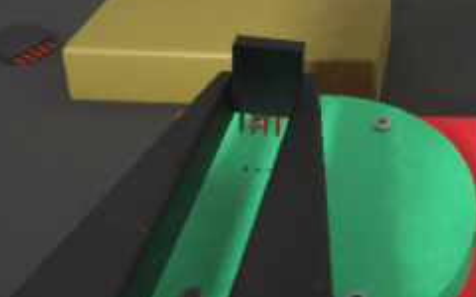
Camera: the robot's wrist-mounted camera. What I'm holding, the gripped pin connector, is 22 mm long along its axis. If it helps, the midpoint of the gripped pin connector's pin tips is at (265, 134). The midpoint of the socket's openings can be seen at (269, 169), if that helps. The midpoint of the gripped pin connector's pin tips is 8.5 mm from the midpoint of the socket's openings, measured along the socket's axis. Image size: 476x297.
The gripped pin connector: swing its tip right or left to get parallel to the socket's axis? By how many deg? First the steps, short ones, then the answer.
Tip at (265, 134)
20 mm back along its center line: (268, 52)
If it were straight, that would be at (259, 52)
The difference has a component of 9.4 px right
At about 5.16 px/mm, that's 9.4 / 5.16 = 1.8 mm
Its upper end leans asin(1.8 / 20) = 5° that way, so its tip points left
Answer: Right, 5 degrees
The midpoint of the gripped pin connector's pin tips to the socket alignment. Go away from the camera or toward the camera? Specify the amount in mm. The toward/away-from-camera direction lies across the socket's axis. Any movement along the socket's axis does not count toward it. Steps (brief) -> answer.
Tip at (265, 134), socket at (269, 169)
Gap along the axis ≈ 8.5 mm
Pushed straight in, it lands at (267, 166)
Its miss has a component of 2.7 px away from the camera
Scale that way ≈ 3.14 px/mm
Offset = 2.7 / 3.14 = 0.9 mm
Answer: Toward, 0.9 mm
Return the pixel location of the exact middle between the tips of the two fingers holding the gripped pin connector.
(271, 88)
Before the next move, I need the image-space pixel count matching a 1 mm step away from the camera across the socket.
3.2
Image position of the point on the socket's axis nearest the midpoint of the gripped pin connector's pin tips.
(266, 136)
